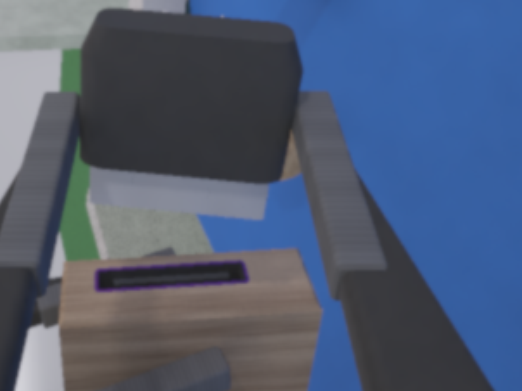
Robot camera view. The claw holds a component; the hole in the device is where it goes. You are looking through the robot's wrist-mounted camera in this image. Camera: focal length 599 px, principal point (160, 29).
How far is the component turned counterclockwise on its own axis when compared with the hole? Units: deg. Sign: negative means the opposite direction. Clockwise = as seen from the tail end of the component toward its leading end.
-9
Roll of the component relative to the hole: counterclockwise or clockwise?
clockwise
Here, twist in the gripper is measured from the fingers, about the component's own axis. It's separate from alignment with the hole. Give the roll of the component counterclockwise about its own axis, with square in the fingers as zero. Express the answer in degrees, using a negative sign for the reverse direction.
-2
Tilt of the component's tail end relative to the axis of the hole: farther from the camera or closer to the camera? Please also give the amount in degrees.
closer, 1°
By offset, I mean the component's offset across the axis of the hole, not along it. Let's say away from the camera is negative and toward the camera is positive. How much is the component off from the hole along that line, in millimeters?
+9 mm
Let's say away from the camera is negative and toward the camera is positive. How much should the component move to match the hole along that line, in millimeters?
-9 mm
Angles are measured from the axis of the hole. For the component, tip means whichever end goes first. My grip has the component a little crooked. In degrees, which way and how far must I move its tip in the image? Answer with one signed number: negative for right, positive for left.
-3°
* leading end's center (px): (176, 203)
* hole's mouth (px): (171, 275)
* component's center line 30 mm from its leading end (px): (189, 73)
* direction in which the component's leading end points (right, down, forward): [-0.07, 0.89, 0.44]
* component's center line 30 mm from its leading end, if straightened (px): (180, 71)
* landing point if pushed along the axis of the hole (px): (172, 309)
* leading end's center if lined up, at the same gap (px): (175, 173)
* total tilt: 3°
